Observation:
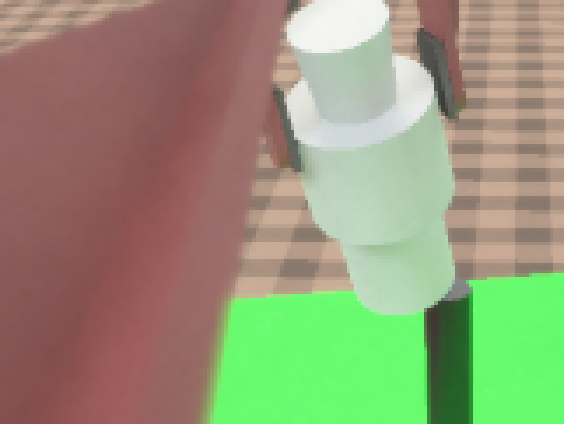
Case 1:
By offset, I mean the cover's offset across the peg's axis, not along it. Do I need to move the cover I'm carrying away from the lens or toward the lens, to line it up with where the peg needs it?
I need to move it away from the lens.
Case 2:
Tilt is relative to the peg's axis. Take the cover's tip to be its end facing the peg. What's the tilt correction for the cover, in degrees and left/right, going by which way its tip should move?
9° left
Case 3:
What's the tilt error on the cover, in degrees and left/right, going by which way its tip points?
9° right
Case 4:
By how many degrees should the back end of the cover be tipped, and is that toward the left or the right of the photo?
9°, toward the right.
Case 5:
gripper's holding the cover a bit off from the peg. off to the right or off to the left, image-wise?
to the left
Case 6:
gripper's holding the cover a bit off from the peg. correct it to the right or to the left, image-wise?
to the right
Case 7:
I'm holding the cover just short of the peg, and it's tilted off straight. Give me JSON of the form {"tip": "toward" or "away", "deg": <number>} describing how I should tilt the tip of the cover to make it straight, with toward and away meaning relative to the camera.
{"tip": "toward", "deg": 16}
